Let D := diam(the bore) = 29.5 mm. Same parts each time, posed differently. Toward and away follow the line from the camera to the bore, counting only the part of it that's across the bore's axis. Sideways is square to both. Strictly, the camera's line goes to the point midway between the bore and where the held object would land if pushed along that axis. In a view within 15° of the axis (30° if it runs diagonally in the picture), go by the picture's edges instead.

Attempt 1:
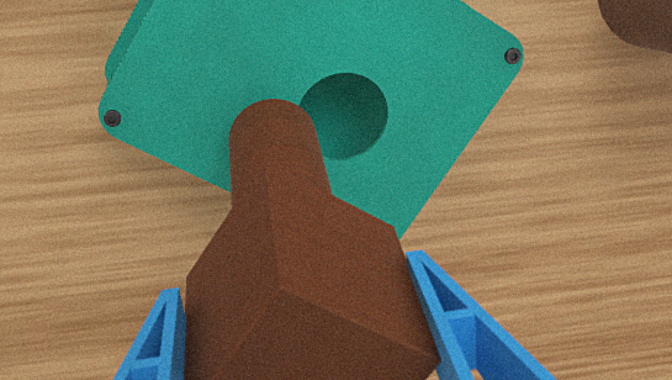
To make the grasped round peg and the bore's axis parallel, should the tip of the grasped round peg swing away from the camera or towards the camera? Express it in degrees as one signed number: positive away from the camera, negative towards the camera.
1

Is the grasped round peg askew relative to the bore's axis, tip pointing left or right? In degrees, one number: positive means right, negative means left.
5

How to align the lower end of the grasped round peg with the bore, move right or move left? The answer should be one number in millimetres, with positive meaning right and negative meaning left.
22
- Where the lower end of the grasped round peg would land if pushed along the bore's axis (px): (269, 129)
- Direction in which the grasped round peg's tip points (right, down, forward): [-0.09, -0.47, 0.88]

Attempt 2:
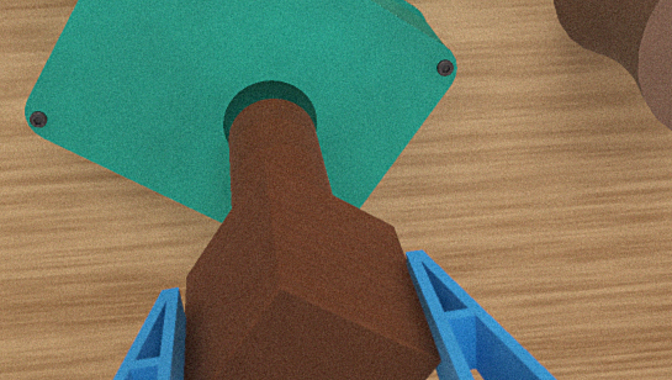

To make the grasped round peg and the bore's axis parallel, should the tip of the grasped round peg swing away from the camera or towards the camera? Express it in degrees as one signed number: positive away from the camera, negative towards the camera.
0

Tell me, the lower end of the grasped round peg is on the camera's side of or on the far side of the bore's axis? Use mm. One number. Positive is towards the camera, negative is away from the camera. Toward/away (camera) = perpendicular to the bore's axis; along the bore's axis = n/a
0

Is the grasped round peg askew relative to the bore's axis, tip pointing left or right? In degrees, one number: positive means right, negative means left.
0

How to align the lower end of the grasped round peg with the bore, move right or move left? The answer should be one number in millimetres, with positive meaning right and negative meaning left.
0
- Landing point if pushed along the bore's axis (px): (270, 124)
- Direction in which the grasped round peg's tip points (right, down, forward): [-0.09, -0.47, 0.88]
